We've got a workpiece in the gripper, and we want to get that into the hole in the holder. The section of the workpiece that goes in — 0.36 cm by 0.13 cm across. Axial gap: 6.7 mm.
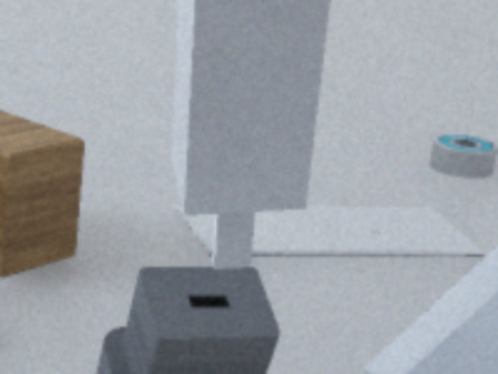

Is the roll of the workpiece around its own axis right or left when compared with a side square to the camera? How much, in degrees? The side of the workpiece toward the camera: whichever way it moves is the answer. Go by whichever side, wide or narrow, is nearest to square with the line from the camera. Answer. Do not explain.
11° right

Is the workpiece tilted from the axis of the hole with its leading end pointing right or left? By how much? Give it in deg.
9° right

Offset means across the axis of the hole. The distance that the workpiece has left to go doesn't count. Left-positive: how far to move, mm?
1 mm

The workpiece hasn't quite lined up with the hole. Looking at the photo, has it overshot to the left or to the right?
It has overshot to the right.

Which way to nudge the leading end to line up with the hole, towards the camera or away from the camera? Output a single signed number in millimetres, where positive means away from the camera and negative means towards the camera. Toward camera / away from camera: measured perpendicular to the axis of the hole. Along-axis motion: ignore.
2

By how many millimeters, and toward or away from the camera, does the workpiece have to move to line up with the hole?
2 mm away from the camera.
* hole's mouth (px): (209,301)
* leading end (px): (231,264)
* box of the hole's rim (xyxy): [187, 295, 230, 307]
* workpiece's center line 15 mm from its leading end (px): (241,131)
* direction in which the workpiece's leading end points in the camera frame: [0.02, 0.71, 0.70]
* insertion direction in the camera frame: [-0.13, 0.66, 0.73]
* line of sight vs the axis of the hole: 49°
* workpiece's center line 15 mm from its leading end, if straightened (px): (267,138)
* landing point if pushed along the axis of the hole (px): (216,314)
